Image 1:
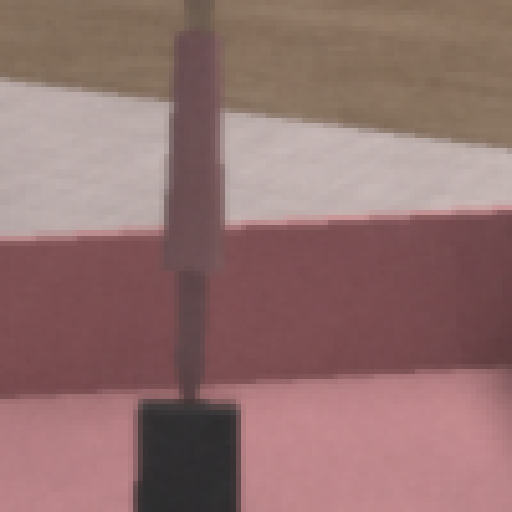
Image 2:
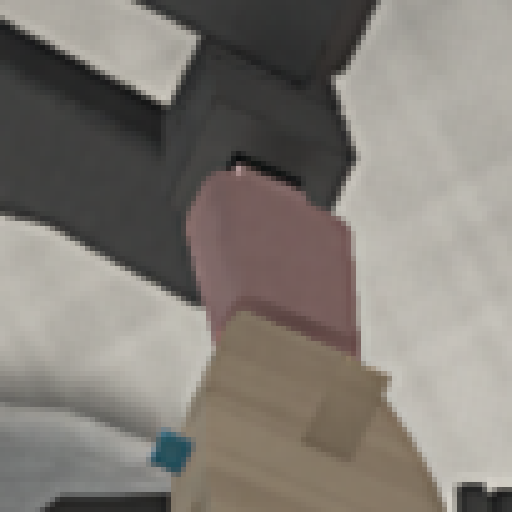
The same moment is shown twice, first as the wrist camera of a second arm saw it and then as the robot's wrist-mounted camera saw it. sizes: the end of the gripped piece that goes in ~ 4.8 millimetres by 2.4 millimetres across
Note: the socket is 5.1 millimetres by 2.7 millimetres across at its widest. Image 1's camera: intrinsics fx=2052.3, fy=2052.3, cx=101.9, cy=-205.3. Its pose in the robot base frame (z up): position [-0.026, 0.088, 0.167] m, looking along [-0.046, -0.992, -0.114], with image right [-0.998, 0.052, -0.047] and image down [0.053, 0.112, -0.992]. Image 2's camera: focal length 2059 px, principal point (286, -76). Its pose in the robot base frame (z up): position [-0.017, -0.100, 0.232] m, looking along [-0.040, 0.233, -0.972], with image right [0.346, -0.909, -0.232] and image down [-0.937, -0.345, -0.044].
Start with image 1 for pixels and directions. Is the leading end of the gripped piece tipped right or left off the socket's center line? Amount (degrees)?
0°
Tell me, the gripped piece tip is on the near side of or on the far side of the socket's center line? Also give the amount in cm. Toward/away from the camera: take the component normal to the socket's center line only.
Far side, 0.01 cm
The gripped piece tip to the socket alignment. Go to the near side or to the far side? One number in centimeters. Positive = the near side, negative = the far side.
+0.01
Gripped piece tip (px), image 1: (188, 400)
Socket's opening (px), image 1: (189, 403)
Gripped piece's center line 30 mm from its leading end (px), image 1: (199, 32)
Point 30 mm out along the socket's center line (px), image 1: (197, 34)
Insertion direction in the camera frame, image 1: [-0.03, 0.97, -0.23]
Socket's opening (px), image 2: (260, 182)
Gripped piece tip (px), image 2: (262, 183)
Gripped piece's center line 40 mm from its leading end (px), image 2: (300, 431)
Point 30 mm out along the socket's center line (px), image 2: (286, 347)
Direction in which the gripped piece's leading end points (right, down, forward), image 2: [-0.06, -0.17, 0.98]
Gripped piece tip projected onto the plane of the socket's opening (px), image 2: (262, 182)
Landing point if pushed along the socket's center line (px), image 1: (188, 402)
